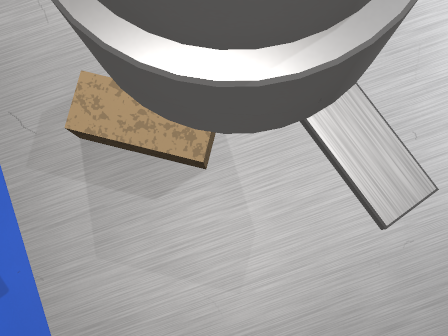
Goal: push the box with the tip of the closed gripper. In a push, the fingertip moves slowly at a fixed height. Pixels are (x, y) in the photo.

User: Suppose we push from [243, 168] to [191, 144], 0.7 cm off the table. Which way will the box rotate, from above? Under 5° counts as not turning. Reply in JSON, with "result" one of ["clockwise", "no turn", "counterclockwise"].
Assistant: {"result": "no turn"}

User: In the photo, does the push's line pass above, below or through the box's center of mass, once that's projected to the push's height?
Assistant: Through it

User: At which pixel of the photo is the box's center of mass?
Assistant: [145, 121]

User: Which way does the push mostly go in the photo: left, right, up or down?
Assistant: left
